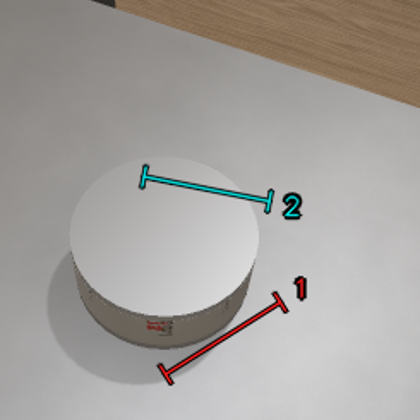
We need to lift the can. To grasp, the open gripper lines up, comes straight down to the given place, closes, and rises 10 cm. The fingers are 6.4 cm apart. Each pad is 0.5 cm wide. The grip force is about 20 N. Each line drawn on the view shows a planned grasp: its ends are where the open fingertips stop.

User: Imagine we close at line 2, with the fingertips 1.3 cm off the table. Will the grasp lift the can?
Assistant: No
